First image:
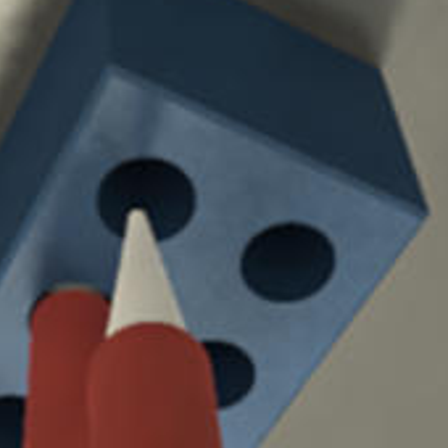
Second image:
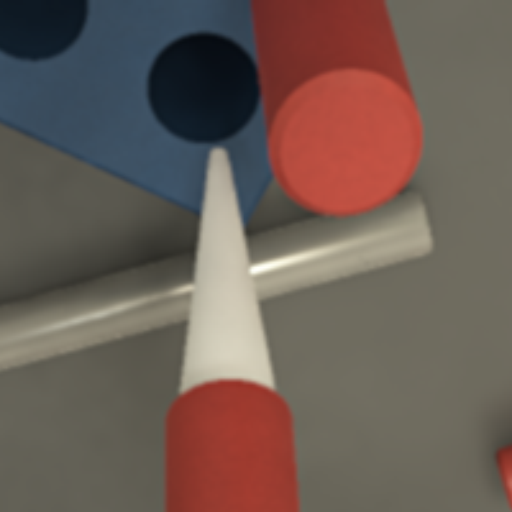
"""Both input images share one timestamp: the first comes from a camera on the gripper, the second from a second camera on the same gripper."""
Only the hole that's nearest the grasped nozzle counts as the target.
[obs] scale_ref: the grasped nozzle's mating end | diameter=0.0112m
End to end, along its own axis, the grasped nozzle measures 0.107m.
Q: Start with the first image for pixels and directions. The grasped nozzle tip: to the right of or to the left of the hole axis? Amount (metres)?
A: Left, 0.001 m
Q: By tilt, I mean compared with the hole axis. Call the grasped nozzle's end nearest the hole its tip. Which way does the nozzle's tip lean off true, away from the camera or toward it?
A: Away
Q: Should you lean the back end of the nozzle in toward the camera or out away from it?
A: away
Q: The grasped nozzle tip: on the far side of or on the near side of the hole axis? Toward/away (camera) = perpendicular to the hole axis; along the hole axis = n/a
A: Near side
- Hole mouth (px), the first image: (146, 201)
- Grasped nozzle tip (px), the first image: (137, 217)
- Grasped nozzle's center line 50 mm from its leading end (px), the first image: (151, 389)
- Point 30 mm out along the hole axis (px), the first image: (152, 319)
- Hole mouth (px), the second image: (204, 89)
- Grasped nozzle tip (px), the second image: (218, 155)
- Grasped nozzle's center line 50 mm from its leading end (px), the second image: (229, 445)
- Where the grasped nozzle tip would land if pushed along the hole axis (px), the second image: (215, 117)
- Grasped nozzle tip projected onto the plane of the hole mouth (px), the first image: (135, 178)
